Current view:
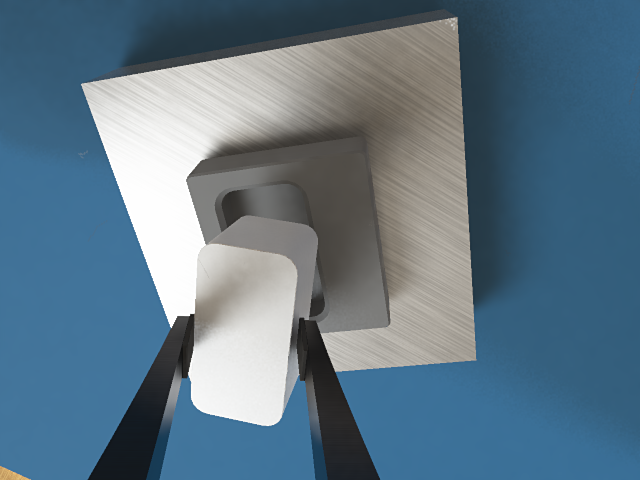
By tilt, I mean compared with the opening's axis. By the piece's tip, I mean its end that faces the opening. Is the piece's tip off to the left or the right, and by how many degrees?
The right, 8.2°
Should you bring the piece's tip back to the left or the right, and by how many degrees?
The left, 8.2°
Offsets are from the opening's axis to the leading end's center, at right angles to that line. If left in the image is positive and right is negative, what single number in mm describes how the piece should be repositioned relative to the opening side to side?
+2.2 mm
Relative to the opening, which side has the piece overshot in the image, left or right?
Right
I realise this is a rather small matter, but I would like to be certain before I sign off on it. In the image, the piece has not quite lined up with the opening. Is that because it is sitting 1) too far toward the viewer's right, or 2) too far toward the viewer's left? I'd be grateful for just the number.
1
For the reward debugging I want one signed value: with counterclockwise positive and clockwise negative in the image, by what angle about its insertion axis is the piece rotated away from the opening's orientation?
-15.4°
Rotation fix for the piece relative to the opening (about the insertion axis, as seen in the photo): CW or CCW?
CCW
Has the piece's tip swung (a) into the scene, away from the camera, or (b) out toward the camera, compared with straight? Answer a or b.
a
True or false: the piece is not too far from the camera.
False
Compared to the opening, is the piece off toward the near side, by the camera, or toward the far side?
Toward the far side, 4.8 mm.
